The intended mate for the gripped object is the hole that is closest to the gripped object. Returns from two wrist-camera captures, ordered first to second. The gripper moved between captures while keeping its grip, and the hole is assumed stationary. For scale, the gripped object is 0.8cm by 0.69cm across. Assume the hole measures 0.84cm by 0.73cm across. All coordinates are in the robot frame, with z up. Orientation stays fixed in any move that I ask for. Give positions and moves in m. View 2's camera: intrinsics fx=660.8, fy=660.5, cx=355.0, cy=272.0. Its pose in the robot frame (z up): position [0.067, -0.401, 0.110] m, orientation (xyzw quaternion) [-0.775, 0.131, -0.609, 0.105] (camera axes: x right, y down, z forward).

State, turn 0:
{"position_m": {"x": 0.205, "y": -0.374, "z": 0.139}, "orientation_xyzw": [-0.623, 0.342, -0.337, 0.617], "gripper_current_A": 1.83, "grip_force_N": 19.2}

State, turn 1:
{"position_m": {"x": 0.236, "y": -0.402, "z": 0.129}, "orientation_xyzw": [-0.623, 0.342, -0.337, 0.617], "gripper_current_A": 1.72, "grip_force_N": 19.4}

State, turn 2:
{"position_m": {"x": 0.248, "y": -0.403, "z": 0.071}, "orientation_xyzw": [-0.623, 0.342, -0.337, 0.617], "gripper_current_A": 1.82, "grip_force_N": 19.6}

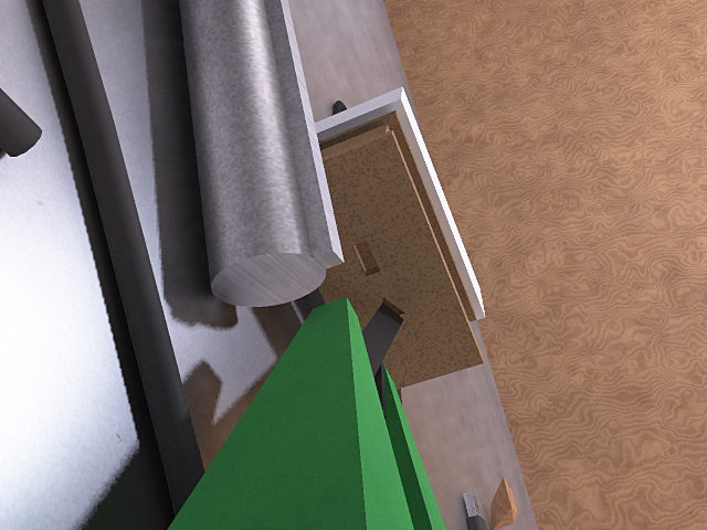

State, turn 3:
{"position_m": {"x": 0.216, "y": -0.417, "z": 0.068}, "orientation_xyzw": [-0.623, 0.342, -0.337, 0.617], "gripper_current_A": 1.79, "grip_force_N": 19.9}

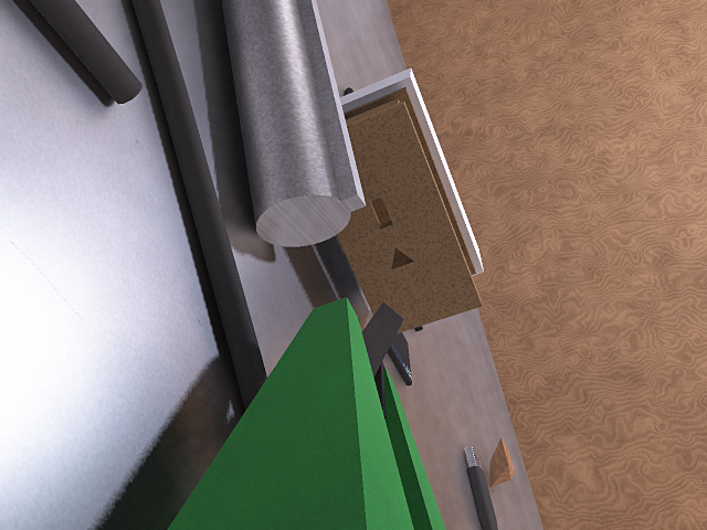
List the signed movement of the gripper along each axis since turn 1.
{"x": -0.020, "y": -0.015, "z": -0.061}
